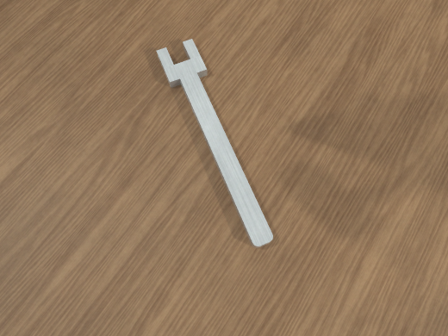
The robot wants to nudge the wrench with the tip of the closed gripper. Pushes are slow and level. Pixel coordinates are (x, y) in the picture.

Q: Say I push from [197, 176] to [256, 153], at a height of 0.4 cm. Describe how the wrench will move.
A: It slides, and turns counterclockwise by about 20° (seen from above).
